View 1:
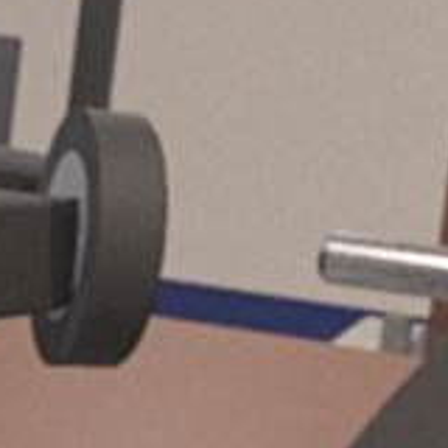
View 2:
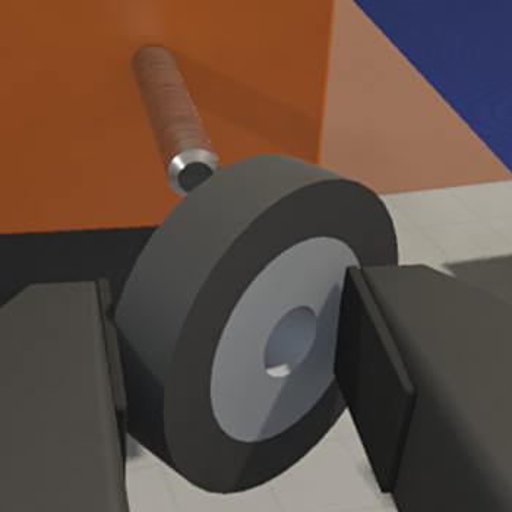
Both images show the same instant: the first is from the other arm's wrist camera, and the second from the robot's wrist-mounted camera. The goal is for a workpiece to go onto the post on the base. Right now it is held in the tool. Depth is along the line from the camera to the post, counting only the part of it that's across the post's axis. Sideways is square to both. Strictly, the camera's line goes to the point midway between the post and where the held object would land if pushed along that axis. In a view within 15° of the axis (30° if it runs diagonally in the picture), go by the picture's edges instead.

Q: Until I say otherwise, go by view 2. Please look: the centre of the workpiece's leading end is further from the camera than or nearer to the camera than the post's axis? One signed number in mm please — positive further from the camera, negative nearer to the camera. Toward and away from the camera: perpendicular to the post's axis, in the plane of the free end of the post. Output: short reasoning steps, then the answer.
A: View 2: leading end at (228, 306), post at (195, 177)
View 1: leading end at (127, 240), post at (321, 256)
Let g be the gap along the axis, d the offset away from view 2's camera, and s the offset to the right in view 2
s ≈ -2.0 mm
In view 2 it looks 17.5 mm out along the axis: 0.48 g + 0.88 d + 0.01 s = 17.5
In view 1 it looks 32.5 mm out along the axis: 0.98 g + 0.03 d + 0.18 s = 32.5
Solving: g = 33.5 mm, d = 1.6 mm
=> 1.6
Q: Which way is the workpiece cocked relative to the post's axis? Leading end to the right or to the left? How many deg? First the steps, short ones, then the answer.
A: Leading end at (228, 306)
10 mm back along its center line: (286, 338)
If it were straight, that would be at (244, 351)
The difference has a component of 43.9 px to the right
At about 8.1 px/mm, that's 43.9 / 8.1 = 5.4 mm
Its tail end leans asin(5.4 / 10) = 33° that way, so its leading end points to the left
=> 33° left
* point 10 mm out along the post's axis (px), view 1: (263, 247)
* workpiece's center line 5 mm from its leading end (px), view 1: (97, 238)
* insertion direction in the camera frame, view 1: [0.99, 0.14, -0.02]
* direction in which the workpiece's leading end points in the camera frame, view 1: [0.83, 0.12, 0.55]
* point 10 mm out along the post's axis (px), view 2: (206, 207)
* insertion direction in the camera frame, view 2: [-0.04, -0.46, 0.89]
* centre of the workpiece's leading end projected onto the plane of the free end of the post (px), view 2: (187, 190)
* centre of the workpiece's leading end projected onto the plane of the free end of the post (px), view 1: (321, 268)
